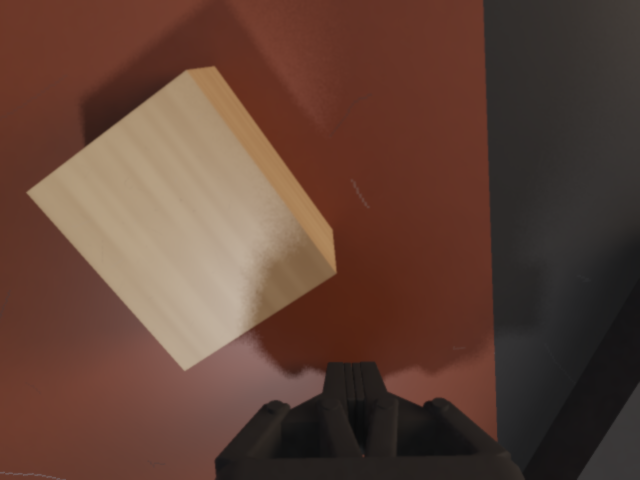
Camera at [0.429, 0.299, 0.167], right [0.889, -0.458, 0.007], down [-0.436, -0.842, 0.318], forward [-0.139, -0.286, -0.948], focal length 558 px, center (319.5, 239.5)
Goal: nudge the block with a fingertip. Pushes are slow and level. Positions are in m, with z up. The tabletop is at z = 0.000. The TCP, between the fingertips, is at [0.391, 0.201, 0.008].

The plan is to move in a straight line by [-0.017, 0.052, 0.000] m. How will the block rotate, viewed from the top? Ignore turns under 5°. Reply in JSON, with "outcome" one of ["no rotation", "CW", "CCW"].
{"outcome": "CW"}
